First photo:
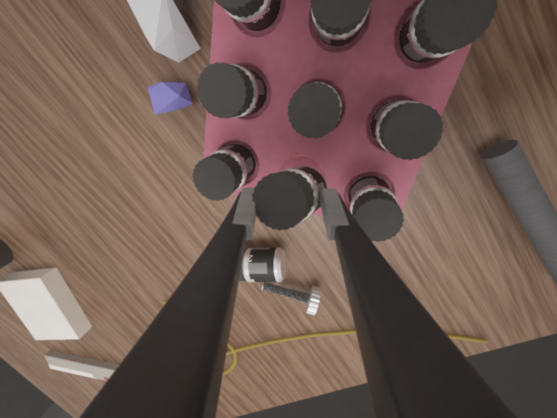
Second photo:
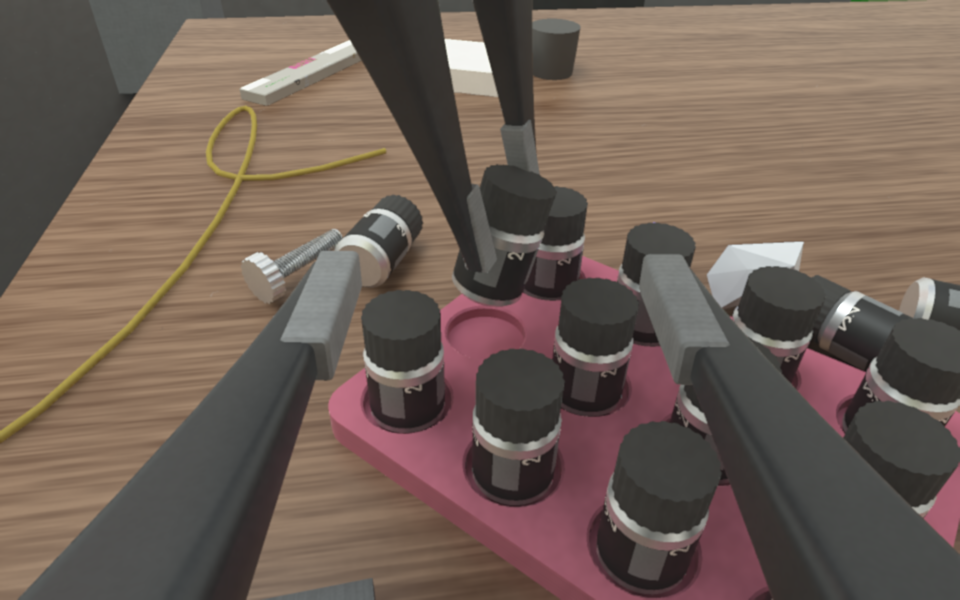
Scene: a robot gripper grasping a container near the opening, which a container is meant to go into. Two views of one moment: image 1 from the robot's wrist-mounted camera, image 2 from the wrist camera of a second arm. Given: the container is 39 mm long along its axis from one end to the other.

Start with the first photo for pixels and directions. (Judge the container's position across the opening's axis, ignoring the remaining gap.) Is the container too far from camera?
No
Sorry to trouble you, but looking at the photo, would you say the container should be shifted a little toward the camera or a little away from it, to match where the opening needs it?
away
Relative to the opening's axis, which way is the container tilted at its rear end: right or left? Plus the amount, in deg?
13 degrees left
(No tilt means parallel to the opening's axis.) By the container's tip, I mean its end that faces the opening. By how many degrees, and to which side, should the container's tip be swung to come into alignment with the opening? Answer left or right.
13 degrees, left
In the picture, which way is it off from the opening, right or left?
right
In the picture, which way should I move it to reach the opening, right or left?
left
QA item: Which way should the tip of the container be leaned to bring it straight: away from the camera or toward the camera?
The tip should be leaned 7° toward the camera.
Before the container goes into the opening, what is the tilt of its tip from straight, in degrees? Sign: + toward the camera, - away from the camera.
-7°
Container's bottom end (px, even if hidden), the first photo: (305, 189)
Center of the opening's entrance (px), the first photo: (301, 179)
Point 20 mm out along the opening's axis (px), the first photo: (297, 190)
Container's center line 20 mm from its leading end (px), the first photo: (293, 194)
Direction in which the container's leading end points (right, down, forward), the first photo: [0.36, -0.19, 0.92]
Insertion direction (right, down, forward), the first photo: [0.18, -0.38, 0.91]
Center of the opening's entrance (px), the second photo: (485, 331)
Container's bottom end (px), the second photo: (485, 289)
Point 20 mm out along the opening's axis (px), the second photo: (487, 285)
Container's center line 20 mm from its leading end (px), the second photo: (502, 236)
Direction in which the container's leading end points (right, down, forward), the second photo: [-0.26, 0.81, 0.53]
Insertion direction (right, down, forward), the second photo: [-0.02, 0.78, 0.62]
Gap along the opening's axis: 22 mm
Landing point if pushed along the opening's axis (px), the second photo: (484, 340)
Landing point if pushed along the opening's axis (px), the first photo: (309, 177)
